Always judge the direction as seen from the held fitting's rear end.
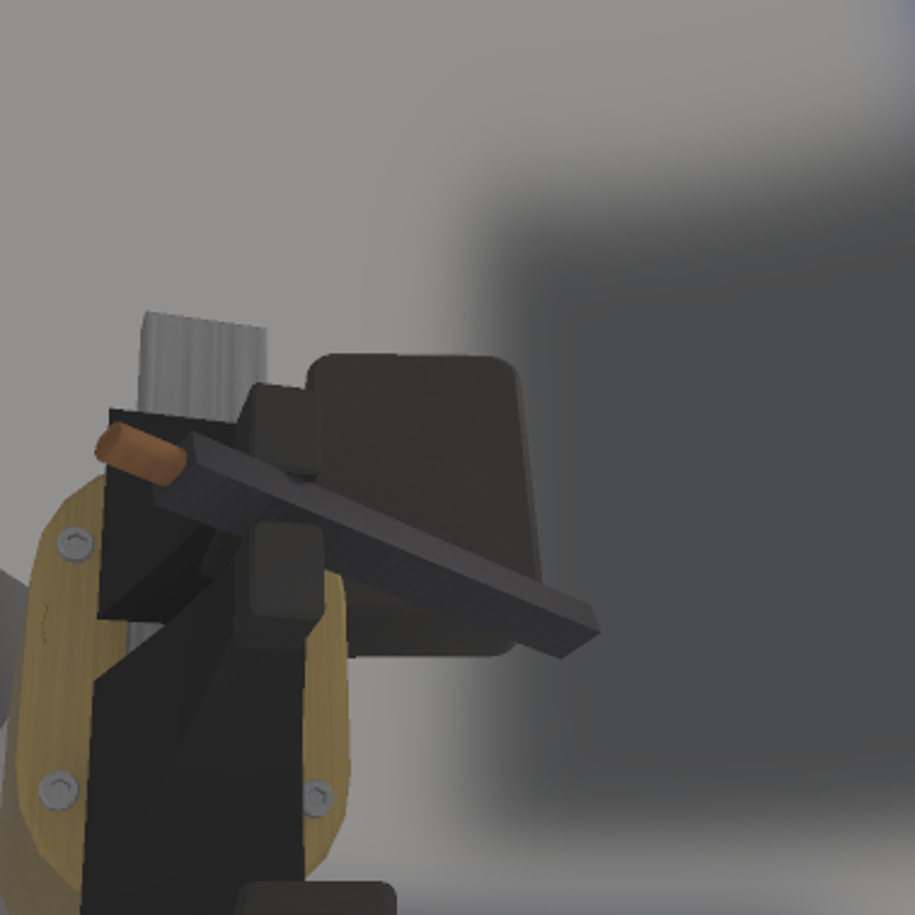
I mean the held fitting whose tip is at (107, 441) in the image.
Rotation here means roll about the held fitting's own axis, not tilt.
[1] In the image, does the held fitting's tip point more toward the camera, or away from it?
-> Toward
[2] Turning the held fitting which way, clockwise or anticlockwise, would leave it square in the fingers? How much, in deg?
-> 15° anticlockwise
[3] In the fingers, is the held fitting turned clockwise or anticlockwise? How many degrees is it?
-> 15° clockwise
